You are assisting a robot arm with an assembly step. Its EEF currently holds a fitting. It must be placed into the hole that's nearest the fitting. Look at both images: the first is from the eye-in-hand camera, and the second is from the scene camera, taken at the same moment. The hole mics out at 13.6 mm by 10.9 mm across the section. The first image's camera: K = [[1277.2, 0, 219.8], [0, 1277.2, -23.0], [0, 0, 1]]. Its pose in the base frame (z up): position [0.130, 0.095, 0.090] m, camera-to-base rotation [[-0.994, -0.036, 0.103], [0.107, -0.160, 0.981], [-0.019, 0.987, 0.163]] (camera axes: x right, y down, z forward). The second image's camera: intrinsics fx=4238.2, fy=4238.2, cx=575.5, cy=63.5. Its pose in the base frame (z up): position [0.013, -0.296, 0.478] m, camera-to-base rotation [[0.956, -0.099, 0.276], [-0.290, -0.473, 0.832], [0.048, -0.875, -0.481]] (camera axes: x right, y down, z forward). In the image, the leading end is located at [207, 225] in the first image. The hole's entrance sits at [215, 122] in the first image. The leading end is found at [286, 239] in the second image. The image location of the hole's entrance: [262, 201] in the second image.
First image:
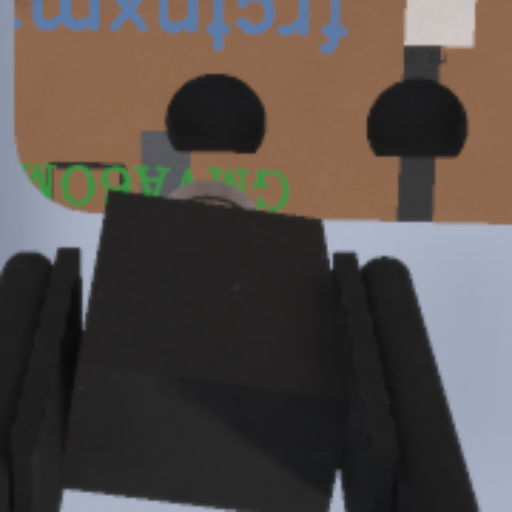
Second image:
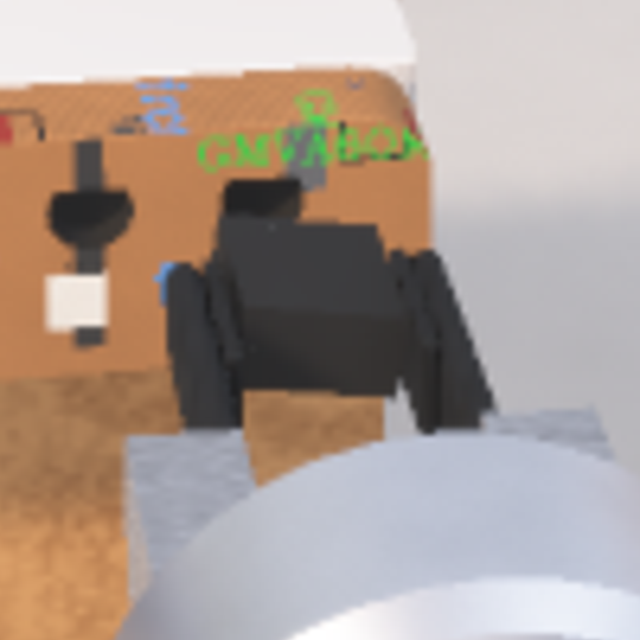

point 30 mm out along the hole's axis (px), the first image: [208, 196]
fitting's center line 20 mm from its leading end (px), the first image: [206, 318]
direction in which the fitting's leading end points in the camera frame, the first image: [0.00, -0.29, 0.96]
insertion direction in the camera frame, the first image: [0.02, -0.16, 0.99]
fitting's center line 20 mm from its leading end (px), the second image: [302, 294]
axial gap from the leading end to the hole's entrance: 22.2 mm
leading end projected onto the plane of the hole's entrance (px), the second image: [264, 166]
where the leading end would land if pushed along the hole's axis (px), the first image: [213, 167]
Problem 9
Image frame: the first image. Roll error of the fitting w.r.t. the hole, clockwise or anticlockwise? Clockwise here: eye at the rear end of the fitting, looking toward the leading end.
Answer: clockwise
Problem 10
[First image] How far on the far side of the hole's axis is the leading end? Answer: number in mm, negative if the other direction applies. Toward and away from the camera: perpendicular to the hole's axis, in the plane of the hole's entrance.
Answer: 6.3
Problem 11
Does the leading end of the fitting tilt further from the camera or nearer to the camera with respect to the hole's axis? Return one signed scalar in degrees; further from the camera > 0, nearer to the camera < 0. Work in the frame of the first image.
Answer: -7
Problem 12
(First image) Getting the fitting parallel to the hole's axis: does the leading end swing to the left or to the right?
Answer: right
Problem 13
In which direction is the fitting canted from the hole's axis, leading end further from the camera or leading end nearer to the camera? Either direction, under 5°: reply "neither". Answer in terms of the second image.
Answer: further
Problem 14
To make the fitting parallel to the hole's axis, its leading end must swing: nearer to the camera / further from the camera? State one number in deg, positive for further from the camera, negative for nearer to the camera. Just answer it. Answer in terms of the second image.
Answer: -8
